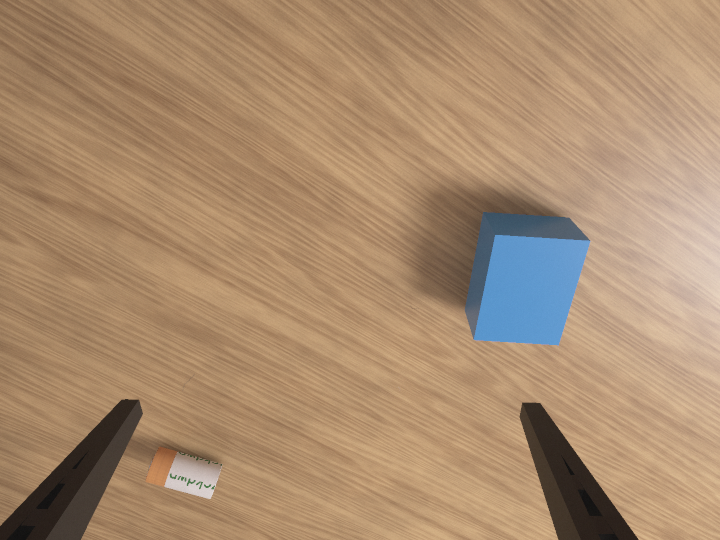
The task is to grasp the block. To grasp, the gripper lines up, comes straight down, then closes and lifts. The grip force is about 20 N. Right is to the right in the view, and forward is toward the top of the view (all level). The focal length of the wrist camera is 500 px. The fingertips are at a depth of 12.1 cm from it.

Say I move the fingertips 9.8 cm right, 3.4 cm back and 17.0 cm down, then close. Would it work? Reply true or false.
true

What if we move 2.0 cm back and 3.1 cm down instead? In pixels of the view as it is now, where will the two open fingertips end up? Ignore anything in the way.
(194, 385) and (486, 387)

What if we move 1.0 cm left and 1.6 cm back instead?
(116, 453) and (472, 457)

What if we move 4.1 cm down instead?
(193, 315) and (486, 316)
